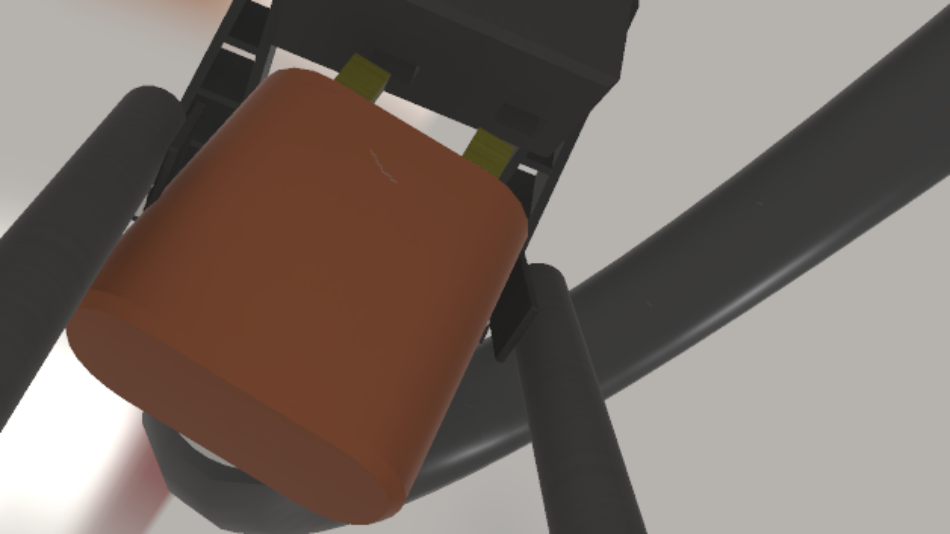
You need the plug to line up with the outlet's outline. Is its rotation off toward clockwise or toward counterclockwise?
It's off toward counterclockwise.

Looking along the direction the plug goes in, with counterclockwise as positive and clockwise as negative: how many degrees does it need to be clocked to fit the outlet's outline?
-2°

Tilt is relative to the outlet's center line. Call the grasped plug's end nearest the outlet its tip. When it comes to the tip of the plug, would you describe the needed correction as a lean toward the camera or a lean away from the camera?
Toward

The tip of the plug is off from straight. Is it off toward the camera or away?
away

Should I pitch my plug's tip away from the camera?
No.

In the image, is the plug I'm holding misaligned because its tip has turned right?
Yes

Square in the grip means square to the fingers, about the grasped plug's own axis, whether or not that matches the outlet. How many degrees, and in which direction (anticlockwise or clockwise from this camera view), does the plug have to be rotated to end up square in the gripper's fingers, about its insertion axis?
6°, clockwise

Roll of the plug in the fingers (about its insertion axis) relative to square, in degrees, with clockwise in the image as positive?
-6°

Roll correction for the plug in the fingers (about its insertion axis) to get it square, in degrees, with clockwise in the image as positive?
6°

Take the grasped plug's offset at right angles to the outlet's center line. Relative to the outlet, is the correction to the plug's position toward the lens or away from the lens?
Away from the lens

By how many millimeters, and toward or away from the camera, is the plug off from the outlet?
0.8 mm toward the camera.

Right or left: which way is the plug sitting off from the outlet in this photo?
left
